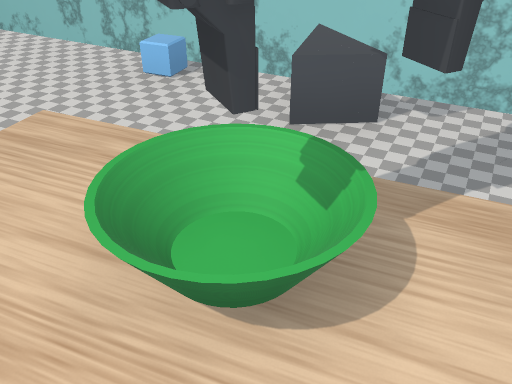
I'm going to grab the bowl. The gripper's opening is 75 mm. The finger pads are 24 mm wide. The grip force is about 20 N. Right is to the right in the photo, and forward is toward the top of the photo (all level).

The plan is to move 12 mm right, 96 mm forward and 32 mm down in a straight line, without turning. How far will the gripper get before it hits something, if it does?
About 90 mm
